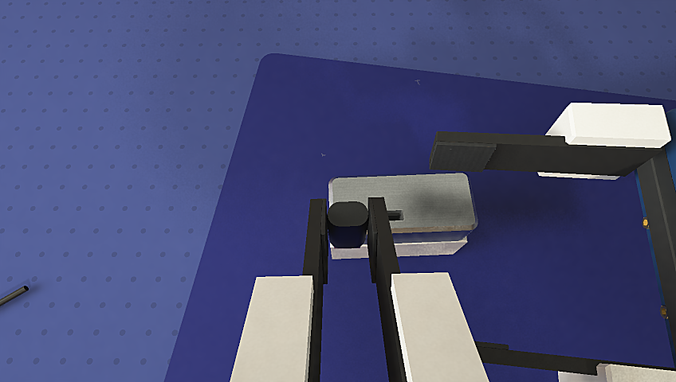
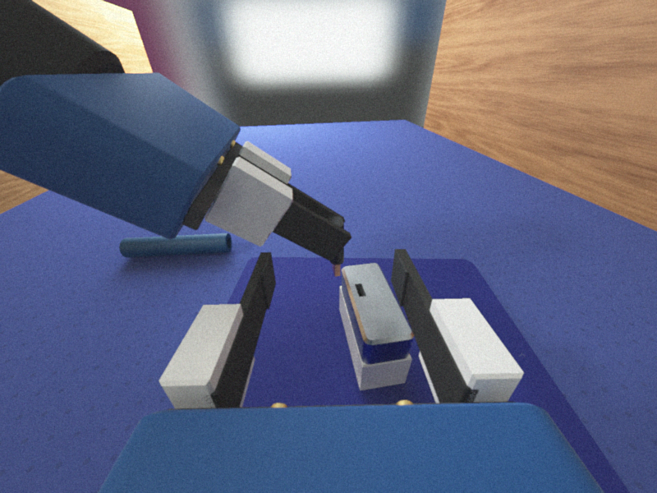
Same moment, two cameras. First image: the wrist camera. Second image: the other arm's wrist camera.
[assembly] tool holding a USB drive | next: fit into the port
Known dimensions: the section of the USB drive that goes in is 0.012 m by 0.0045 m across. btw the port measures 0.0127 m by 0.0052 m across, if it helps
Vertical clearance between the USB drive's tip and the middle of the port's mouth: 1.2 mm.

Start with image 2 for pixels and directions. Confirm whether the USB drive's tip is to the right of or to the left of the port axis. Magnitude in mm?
Left, 18.0 mm

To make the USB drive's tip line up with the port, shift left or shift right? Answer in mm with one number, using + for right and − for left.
18.0

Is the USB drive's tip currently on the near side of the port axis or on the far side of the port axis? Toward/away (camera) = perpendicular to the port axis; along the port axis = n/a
Far side

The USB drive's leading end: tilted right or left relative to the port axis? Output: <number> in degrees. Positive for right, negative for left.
0
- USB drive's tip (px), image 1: [347, 243]
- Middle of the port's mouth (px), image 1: [390, 215]
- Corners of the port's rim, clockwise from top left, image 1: [376, 211], [403, 210], [404, 220], [377, 221]
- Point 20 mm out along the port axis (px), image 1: [395, 200]
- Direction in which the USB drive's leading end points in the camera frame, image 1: [0.01, 0.38, 0.93]
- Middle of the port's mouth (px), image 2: [360, 289]
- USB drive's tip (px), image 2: [336, 271]
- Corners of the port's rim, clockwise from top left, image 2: [354, 284], [361, 283], [366, 296], [359, 296]
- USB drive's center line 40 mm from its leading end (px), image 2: [336, 225]
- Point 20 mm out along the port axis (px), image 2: [361, 267]
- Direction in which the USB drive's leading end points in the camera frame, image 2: [0.02, 0.82, 0.57]
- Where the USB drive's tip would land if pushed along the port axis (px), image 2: [336, 272]
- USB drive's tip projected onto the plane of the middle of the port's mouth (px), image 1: [347, 244]

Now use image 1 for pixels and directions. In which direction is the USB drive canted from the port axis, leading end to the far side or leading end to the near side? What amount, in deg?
0 degrees
